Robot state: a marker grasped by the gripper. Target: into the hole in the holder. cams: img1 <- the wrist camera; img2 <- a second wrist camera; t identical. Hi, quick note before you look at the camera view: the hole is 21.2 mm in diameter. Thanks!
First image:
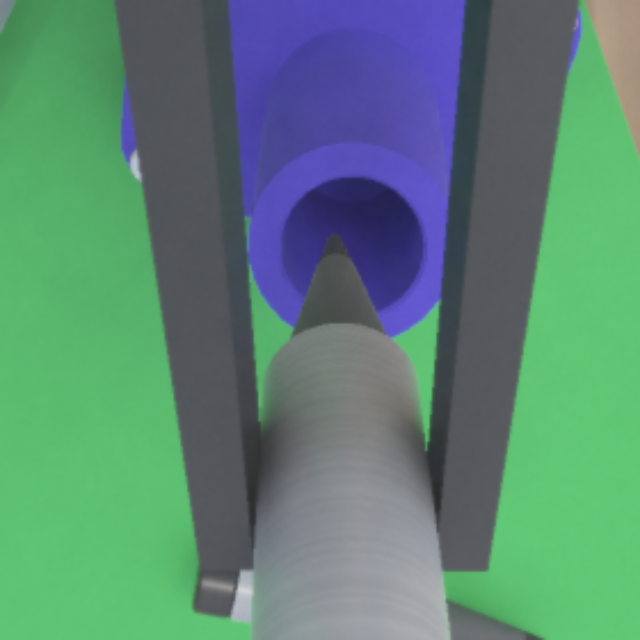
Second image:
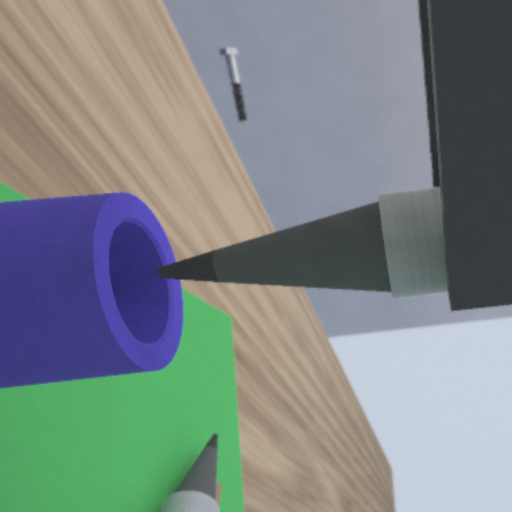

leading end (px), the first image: [334, 240]
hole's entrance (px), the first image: [352, 252]
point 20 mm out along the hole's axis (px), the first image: [352, 324]
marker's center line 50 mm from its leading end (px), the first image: [343, 460]
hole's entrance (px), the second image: [144, 283]
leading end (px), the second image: [160, 272]
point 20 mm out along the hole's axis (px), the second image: [262, 271]
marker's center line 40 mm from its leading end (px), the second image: [400, 245]
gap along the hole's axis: 4.8 mm
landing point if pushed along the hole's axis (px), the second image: [130, 275]
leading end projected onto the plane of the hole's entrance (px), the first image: [334, 224]

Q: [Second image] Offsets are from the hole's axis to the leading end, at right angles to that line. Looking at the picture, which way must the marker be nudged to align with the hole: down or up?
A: Down

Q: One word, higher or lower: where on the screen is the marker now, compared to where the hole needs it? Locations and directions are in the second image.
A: higher

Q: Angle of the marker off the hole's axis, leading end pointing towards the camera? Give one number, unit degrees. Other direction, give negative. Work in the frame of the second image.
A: 1

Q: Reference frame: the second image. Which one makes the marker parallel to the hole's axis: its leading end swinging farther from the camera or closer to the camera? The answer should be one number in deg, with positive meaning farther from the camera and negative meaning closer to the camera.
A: 1

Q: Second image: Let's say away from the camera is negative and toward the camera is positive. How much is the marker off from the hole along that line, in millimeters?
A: +4.6 mm

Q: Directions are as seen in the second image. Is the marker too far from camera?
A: No

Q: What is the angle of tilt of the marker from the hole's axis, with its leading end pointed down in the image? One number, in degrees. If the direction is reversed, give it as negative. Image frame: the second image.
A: 1
